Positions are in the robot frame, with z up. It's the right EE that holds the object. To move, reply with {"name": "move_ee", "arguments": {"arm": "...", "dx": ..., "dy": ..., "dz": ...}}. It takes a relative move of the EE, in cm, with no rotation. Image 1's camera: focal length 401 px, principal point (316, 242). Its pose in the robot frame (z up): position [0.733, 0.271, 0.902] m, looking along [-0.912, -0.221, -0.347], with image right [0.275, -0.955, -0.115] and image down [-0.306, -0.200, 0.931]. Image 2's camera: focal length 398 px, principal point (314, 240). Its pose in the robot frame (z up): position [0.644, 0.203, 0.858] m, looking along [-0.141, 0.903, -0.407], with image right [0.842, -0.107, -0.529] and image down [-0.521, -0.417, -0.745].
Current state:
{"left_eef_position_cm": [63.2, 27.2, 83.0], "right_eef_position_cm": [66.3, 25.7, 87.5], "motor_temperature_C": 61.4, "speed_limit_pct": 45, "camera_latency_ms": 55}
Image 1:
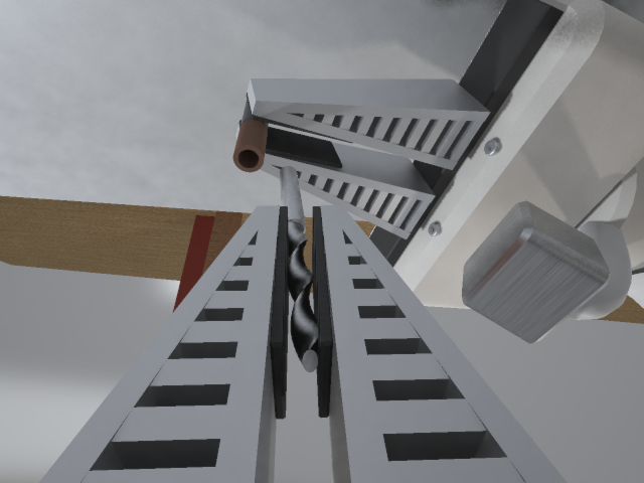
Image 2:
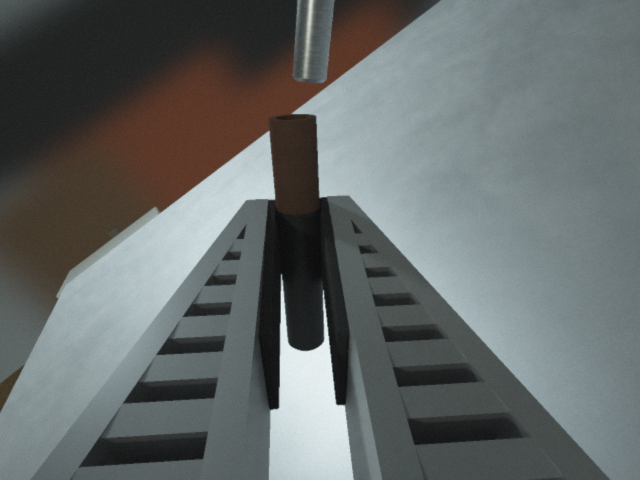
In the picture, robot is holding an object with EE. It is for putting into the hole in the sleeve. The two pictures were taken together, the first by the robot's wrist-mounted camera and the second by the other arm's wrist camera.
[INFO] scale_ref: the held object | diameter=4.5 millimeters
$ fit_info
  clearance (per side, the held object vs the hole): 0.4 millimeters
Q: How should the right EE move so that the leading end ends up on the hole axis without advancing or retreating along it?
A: {"name": "move_ee", "arguments": {"arm": "right", "dx": -0.2, "dy": 1.0, "dz": 0.1}}
